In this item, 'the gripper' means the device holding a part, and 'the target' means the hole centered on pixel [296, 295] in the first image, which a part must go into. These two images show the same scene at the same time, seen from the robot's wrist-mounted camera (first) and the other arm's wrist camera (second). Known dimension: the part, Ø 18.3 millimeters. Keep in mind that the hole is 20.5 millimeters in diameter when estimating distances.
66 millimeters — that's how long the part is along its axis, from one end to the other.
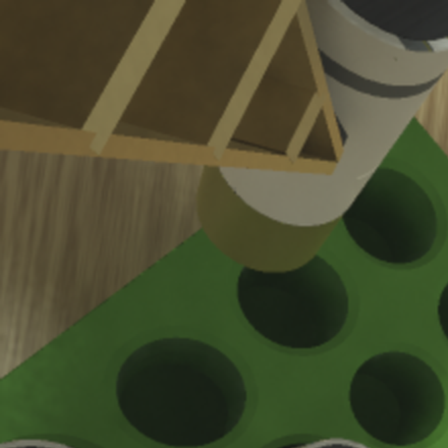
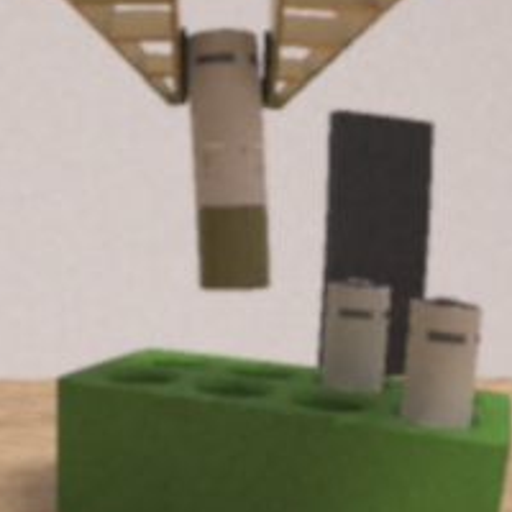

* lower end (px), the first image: [262, 216]
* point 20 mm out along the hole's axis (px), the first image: [317, 270]
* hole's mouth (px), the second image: [232, 387]
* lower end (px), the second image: [235, 287]
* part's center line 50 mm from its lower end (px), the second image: [224, 92]
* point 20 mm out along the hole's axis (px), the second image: [235, 314]
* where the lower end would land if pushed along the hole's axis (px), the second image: [229, 395]
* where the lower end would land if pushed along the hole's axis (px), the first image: [241, 262]
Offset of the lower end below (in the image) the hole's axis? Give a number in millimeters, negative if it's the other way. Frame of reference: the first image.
-4.8
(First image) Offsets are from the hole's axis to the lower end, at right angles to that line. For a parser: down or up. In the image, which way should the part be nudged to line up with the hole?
down
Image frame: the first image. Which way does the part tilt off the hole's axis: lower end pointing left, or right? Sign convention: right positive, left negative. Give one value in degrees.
-2
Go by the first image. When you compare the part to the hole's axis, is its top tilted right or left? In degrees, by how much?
right, 2°
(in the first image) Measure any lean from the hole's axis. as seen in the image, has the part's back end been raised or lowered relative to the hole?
it's been raised.
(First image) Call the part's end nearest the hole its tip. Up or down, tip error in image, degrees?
Down 4°
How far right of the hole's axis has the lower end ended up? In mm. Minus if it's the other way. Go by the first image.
-9.7
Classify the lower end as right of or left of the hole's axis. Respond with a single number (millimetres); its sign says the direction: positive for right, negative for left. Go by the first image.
-9.7
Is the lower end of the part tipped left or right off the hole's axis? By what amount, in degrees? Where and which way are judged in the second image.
right, 5°
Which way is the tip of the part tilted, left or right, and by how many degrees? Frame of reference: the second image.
Right, 5 degrees
